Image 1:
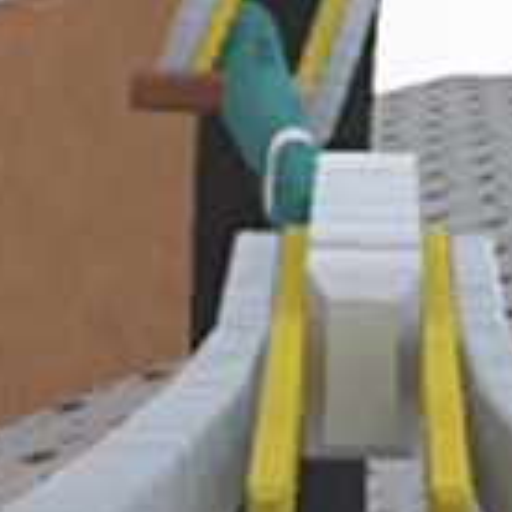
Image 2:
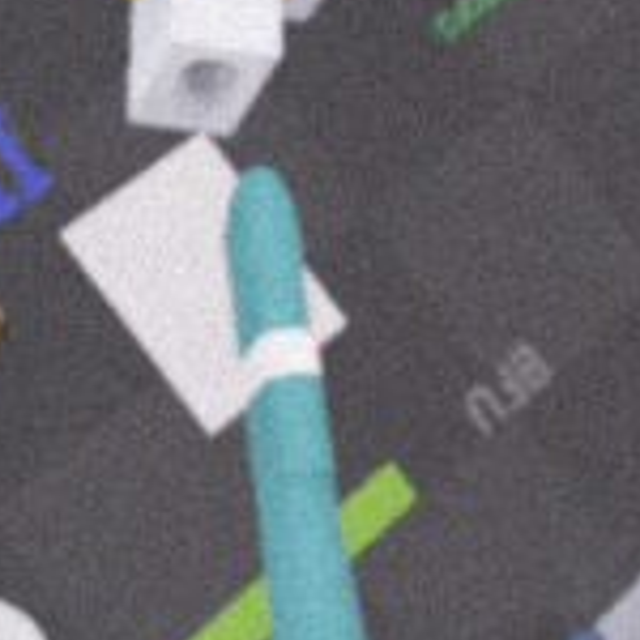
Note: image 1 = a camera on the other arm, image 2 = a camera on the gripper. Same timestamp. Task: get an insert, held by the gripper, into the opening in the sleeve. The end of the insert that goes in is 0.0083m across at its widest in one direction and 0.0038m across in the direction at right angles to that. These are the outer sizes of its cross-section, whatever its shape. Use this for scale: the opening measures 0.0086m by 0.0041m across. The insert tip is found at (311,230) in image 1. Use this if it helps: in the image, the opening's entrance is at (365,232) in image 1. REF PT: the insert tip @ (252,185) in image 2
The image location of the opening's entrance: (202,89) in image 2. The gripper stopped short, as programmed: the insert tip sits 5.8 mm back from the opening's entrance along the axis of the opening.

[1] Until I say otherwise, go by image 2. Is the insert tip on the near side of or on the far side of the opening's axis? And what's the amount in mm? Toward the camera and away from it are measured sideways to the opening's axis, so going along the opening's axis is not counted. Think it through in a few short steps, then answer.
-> Image 2: leading end at (252,185), opening at (202,89)
Image 1: leading end at (311,230), opening at (365,232)
Let g be the gap along the axis, d the offset away from image 2's camera, and s the offset to the right in image 2
s ≈ 3.5 mm
In image 2 it looks 6.4 mm out along the axis: 0.87 g + 0.49 d - 0.01 s = 6.4
In image 1 it looks 0.1 mm out along the axis: 0.32 g - 0.91 d + 0.26 s = 0.1
Solving: g = 5.8 mm, d = 2.9 mm
=> far side, 2.9 mm

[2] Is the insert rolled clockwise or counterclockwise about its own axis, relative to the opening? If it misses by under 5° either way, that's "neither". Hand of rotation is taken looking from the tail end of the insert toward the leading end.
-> neither

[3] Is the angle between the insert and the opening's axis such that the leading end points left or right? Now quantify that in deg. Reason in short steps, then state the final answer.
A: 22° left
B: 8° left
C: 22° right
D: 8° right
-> Leading end at (252,185)
20 mm back along its center line: (292,469)
If it were straight, that would be at (249,465)
The difference has a component of 43.8 px right
At about 15.63 px/mm, that's 43.8 / 15.63 = 2.8 mm
Its tail end leans asin(2.8 / 20) = 8° that way, so its leading end points left
=> B

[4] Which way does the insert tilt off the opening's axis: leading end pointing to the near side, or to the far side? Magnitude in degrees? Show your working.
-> If it were straight, the insert would be seen about 63° from end-on
It's seen about 68° from end-on
Its tail end leans 68 - 63 = 5° to the far side, so its leading end points to the near side
=> near side, 5°

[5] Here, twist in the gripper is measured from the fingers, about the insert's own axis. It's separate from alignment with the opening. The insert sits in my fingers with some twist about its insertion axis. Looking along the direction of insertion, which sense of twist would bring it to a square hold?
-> Counterclockwise

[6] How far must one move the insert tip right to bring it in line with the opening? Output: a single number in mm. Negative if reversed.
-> -3.5
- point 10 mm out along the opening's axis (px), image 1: (366,190)
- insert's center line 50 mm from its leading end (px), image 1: (252,85)
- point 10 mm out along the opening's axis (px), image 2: (198,221)
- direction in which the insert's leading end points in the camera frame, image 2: [-0.17, -0.90, 0.40]
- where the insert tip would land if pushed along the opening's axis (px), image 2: (252,110)
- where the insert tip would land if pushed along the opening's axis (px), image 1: (308,256)

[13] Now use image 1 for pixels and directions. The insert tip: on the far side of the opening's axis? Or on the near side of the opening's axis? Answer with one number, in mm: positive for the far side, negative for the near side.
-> 2.0

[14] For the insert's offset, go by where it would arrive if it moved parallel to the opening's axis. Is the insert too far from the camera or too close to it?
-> Too far from the camera, by 2.0 mm.
